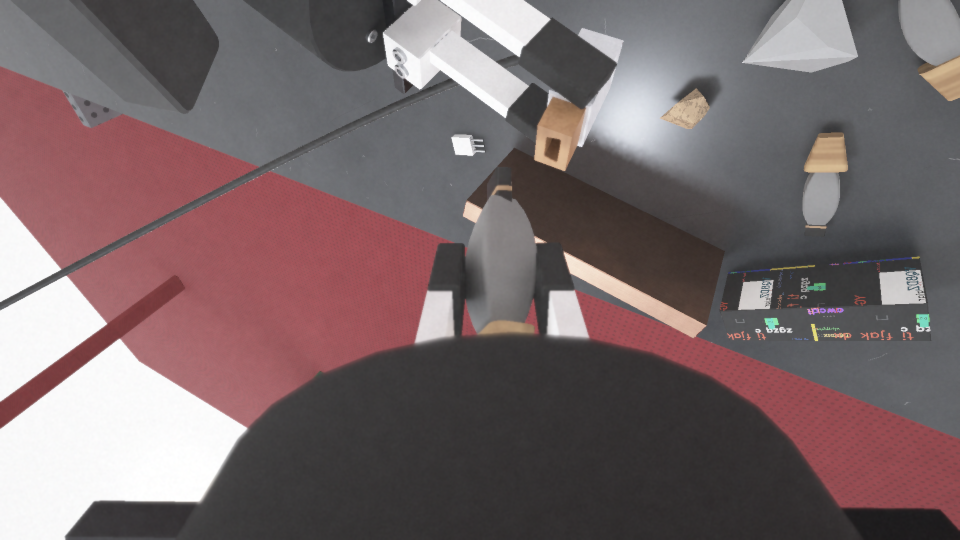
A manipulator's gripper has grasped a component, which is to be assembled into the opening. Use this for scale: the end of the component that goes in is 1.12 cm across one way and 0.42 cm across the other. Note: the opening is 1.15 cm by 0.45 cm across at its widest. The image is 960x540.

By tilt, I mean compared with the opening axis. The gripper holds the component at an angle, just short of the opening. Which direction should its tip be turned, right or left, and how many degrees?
Right, 23 degrees
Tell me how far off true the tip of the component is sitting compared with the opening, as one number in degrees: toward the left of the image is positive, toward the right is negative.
23°
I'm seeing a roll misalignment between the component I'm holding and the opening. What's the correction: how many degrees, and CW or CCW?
20° CCW
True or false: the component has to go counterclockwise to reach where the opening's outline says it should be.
True.
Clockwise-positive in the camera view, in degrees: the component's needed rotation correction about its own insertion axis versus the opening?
-20°
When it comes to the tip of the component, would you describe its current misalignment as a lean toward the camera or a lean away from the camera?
Away
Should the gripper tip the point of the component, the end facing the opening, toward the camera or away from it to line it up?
Toward the camera
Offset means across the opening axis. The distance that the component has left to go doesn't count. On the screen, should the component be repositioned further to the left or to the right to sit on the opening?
It should be repositioned further to the right.
